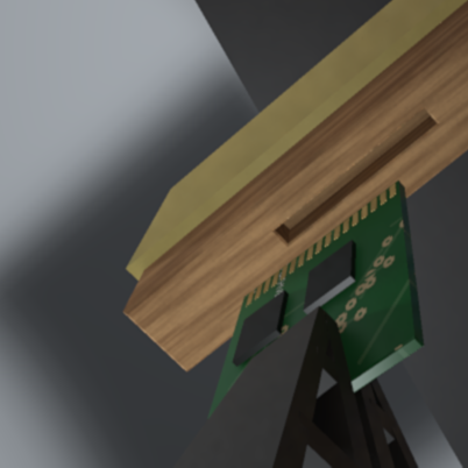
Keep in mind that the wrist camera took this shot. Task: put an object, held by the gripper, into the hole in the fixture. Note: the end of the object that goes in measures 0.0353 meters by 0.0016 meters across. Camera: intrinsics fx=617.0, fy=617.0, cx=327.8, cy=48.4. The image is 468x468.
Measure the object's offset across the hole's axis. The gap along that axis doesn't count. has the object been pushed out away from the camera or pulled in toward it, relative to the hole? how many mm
pushed out away from the camera, 5.4 mm
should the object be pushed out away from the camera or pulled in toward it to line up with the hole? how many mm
pulled in toward the camera, 5.4 mm
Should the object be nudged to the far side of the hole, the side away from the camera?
No
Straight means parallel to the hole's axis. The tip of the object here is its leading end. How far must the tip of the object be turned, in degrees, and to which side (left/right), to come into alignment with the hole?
4.0 degrees, left
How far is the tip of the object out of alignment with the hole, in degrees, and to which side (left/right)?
4.0 degrees, right
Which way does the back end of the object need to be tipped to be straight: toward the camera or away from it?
The back end needs to be tipped toward the camera.
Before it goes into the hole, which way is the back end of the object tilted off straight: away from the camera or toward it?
The back end is tilted 2.4° away from the camera.
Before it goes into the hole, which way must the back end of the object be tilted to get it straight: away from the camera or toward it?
The back end must be tilted 2.4° toward the camera.
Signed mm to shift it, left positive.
-6.5 mm
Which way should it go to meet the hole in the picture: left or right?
Right
